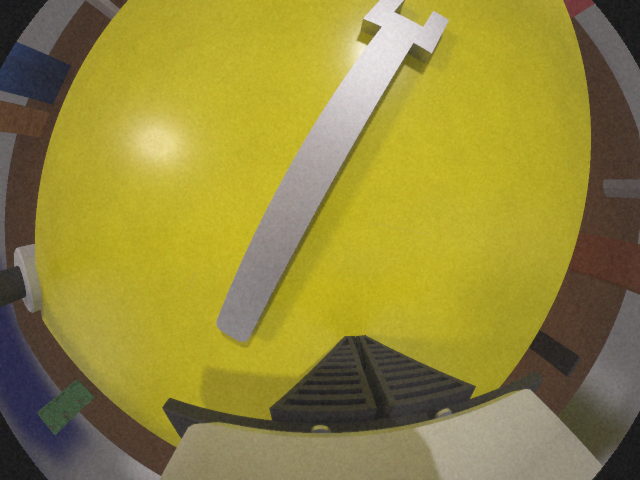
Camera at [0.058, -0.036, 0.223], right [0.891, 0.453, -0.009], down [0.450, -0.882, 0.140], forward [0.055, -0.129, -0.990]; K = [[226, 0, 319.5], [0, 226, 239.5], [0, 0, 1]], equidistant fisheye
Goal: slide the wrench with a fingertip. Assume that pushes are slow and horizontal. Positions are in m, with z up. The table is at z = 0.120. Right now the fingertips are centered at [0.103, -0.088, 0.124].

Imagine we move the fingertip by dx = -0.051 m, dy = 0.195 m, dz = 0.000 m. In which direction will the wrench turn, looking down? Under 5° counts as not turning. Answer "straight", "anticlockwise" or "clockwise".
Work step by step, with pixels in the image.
The push goes from [354, 342] to [417, 12].
In the image, it goes mostly up.
The center of mass is at [348, 112].
The push's line passes right of the center of mass.
Pushing up, right of the center of mass, turns it counterclockwise.
Answer: anticlockwise

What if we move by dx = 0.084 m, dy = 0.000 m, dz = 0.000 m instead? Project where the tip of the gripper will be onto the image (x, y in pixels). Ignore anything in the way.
[458, 375]

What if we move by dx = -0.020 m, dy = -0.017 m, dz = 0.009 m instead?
[304, 362]
